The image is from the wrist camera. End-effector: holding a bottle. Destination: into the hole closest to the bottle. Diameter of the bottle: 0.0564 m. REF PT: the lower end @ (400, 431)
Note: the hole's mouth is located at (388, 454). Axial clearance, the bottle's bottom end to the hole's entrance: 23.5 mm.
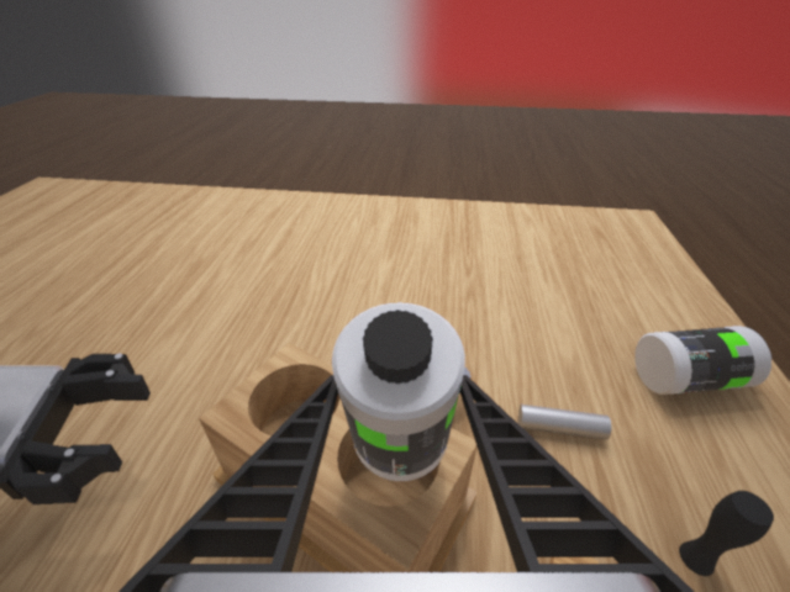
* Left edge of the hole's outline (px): (337, 453)
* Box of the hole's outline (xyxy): [337, 411, 439, 505]
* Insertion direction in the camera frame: [0.00, 0.79, 0.61]
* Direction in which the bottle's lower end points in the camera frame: [0.03, 0.63, 0.78]
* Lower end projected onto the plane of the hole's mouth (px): (400, 453)
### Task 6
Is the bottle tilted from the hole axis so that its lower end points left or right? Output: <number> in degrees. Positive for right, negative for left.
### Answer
1.4
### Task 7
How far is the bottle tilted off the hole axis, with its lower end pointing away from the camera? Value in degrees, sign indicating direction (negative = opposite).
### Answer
13.7
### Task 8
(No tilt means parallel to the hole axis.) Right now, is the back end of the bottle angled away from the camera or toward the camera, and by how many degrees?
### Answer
Toward the camera, 13.7 degrees
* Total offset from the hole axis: 0.007 m
